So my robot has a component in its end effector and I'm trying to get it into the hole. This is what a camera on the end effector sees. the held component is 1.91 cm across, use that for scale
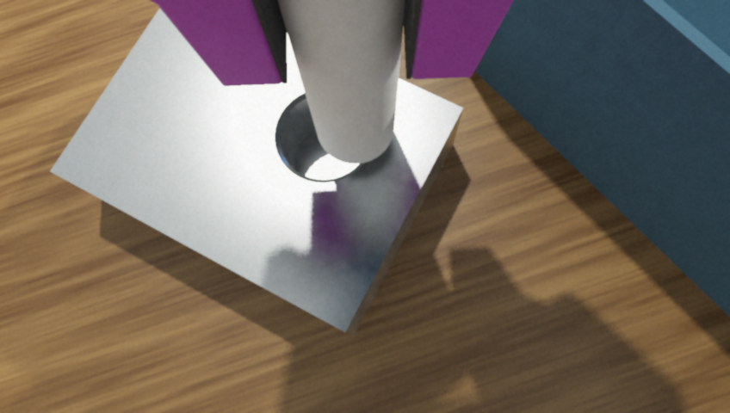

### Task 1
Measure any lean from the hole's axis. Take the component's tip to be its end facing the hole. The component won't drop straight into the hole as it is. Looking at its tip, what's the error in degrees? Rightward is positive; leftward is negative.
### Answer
-2°
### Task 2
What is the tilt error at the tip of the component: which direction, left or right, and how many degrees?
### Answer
Left, 2°
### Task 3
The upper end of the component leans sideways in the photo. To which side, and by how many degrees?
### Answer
Right, 2°
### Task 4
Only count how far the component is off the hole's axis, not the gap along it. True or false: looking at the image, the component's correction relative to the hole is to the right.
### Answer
False
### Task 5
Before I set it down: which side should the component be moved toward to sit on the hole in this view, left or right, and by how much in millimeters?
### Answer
Left, 8.0 millimeters
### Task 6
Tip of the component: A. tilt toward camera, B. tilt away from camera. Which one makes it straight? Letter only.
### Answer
A
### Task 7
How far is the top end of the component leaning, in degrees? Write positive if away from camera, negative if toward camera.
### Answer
-2°
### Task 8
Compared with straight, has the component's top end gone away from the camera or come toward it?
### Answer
Toward
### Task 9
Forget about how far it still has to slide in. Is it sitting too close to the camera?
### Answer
Yes
